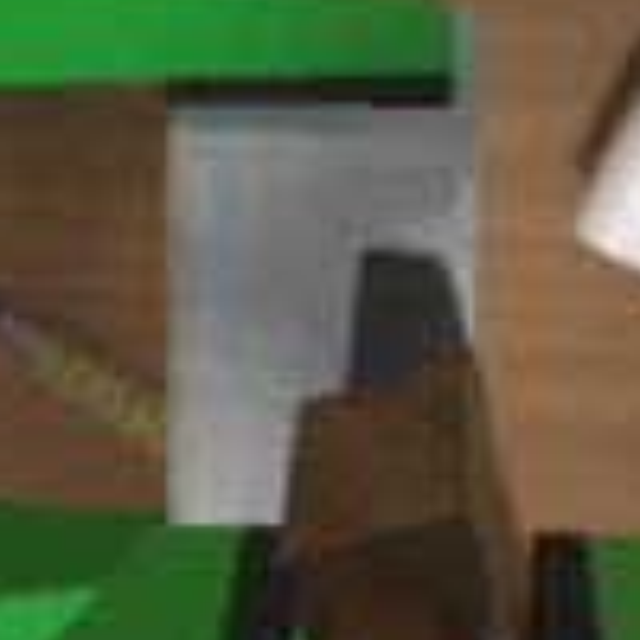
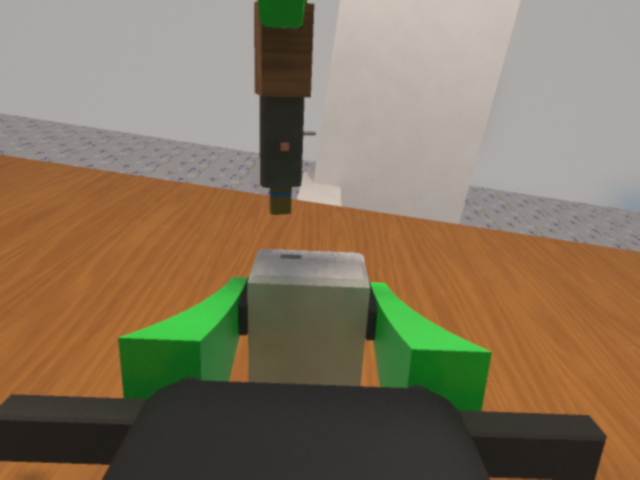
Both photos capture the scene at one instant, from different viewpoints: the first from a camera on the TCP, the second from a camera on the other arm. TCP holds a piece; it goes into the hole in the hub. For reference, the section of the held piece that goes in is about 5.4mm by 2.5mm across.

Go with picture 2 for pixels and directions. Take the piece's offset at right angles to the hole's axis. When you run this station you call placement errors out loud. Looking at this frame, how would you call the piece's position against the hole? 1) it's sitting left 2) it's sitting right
1
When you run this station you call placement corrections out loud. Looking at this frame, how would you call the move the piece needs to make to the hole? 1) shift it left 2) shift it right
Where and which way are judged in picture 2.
2
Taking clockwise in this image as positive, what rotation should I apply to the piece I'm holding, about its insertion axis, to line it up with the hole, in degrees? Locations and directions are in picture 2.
+18.0°
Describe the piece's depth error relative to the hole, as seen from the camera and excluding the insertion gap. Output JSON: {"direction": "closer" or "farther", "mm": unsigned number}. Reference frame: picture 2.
{"direction": "farther", "mm": 2.6}
